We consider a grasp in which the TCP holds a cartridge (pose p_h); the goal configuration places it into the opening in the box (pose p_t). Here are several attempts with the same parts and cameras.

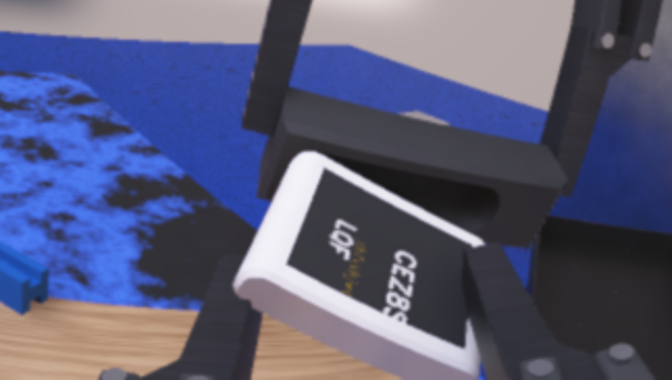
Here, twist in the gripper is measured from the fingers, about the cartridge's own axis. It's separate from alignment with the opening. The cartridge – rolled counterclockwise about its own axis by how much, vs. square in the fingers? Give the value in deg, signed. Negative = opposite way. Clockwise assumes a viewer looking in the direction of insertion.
-32

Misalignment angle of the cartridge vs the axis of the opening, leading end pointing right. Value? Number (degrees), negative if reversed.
14
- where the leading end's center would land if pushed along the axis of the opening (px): (386, 198)
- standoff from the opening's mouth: 6.3 mm

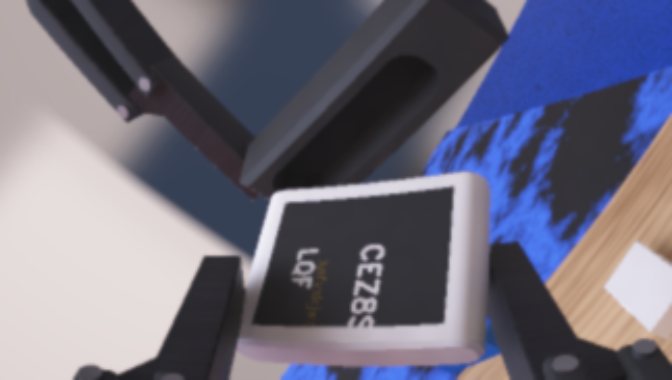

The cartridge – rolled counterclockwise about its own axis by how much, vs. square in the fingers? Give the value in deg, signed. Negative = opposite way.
20

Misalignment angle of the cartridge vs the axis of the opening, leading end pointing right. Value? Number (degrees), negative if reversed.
8

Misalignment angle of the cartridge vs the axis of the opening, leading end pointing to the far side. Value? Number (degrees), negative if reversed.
-16
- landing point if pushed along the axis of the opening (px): (376, 156)
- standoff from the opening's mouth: 17.3 mm

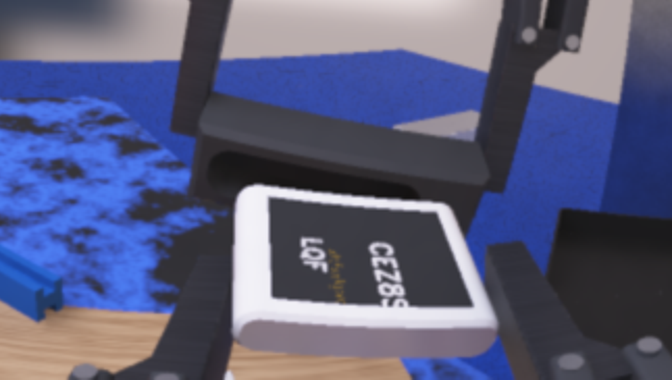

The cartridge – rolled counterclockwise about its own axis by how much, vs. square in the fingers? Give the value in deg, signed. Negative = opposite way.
-15

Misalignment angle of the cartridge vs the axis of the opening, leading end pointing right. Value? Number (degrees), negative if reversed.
-7

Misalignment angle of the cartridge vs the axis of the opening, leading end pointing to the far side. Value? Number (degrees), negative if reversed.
-2
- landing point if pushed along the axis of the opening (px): (346, 185)
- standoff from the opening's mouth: 13.2 mm

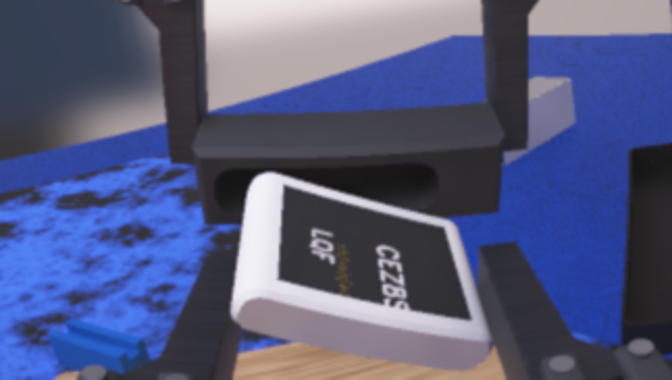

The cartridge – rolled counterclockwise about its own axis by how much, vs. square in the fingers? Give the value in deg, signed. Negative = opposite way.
-24

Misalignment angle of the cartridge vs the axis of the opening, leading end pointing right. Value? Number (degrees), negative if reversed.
-2

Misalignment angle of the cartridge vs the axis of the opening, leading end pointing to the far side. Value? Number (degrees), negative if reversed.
0
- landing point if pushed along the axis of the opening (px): (354, 202)
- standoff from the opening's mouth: 6.2 mm

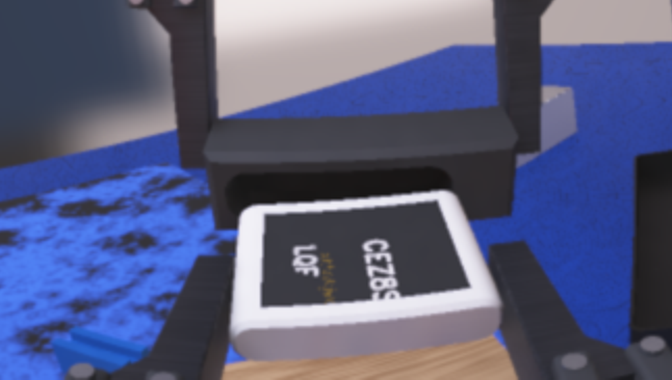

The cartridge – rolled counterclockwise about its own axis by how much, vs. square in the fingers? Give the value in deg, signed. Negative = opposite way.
0

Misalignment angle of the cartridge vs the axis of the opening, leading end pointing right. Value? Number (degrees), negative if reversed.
-4

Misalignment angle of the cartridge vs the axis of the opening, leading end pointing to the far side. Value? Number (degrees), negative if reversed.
1
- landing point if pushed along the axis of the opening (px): (350, 209)
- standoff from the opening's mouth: 4.1 mm

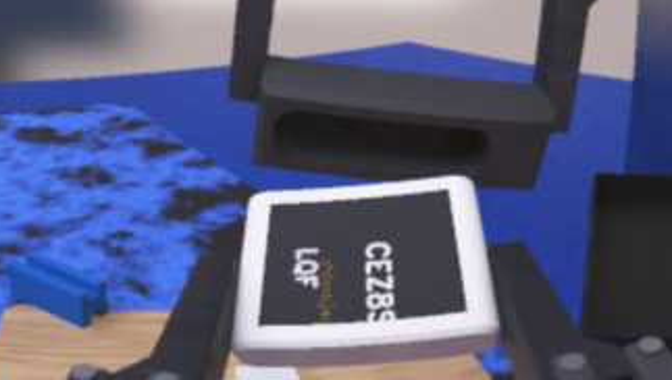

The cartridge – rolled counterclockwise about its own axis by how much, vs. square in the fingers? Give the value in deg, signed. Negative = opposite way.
5

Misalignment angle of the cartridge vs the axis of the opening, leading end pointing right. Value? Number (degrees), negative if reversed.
2

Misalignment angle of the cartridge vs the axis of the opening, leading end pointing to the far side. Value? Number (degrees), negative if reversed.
-14
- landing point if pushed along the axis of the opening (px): (359, 165)
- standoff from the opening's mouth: 16.4 mm

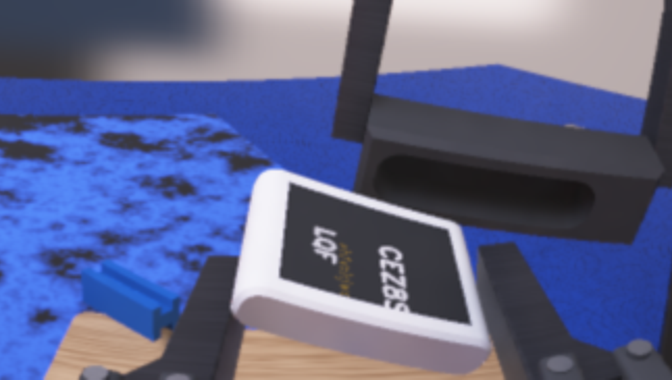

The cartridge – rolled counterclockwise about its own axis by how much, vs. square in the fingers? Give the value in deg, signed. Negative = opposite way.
-25

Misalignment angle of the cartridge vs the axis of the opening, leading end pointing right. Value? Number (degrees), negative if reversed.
-9

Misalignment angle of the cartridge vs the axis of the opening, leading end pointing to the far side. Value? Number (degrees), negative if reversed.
-1
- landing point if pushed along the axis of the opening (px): (362, 201)
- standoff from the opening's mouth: 6.4 mm

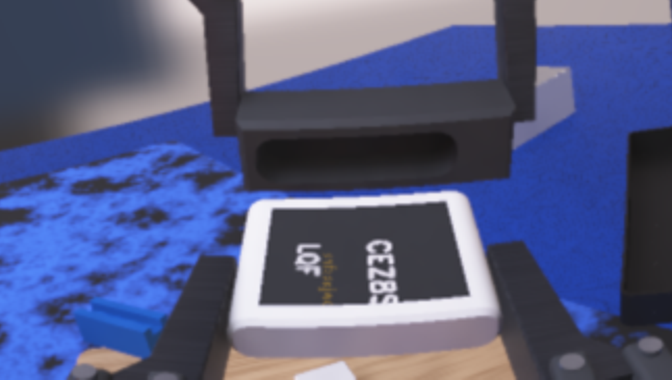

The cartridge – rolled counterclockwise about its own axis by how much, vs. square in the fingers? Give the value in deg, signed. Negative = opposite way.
0

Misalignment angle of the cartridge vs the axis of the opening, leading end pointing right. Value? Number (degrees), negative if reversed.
0

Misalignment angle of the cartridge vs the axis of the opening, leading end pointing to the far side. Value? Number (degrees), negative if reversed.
0
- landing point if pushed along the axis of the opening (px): (356, 159)
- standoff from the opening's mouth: 28.2 mm
